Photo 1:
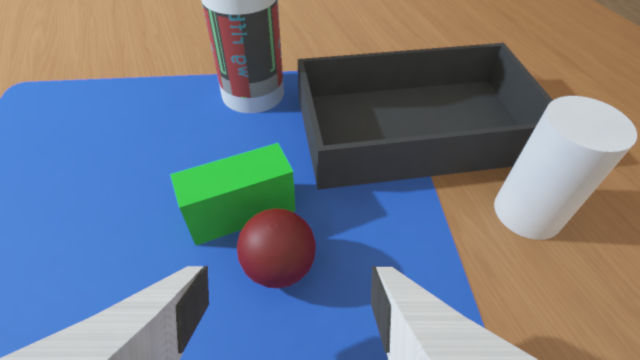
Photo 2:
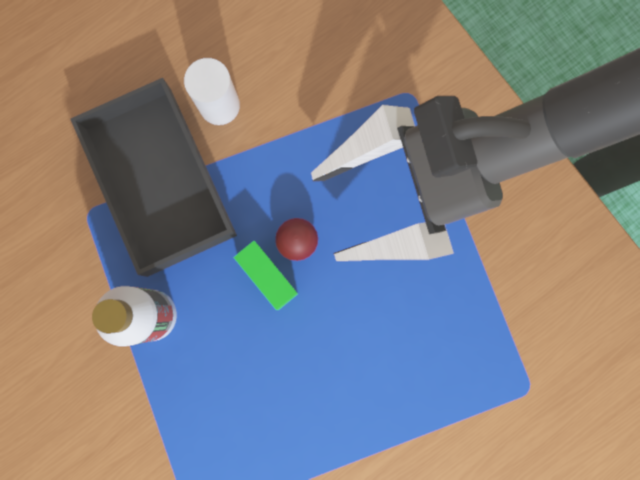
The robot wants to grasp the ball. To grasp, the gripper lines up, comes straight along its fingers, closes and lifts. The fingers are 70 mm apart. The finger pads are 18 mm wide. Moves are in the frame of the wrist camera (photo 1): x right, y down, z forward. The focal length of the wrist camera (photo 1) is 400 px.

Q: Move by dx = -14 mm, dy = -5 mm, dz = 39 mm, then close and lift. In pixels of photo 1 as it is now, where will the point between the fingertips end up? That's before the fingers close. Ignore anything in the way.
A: [268, 256]

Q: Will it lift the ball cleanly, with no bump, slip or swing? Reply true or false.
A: true

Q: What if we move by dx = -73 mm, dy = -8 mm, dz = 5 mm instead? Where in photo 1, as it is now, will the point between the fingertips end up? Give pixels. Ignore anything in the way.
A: [125, 263]

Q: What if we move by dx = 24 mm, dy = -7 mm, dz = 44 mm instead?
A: [339, 251]

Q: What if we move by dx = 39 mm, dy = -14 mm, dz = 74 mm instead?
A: [362, 230]

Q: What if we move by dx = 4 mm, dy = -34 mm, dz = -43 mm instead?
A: [291, 214]

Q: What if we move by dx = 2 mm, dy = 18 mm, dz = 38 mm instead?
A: [299, 299]

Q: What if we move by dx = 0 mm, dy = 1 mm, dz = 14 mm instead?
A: [292, 280]

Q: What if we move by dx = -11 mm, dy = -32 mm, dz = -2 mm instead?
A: [263, 211]
